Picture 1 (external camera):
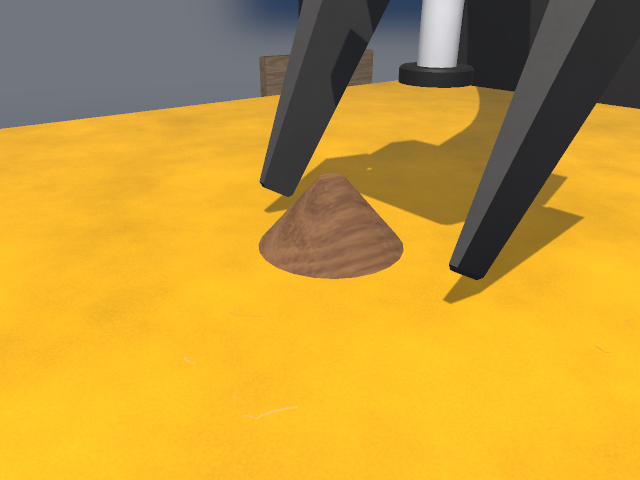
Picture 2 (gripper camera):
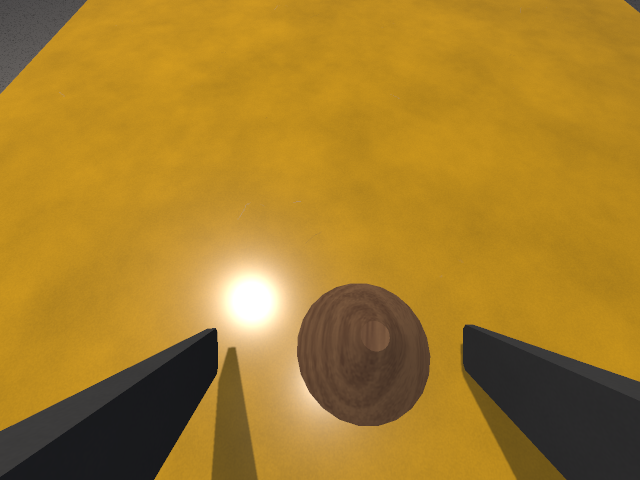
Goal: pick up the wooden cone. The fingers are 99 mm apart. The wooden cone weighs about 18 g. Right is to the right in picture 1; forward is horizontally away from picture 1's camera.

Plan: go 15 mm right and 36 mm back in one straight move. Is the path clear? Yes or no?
No
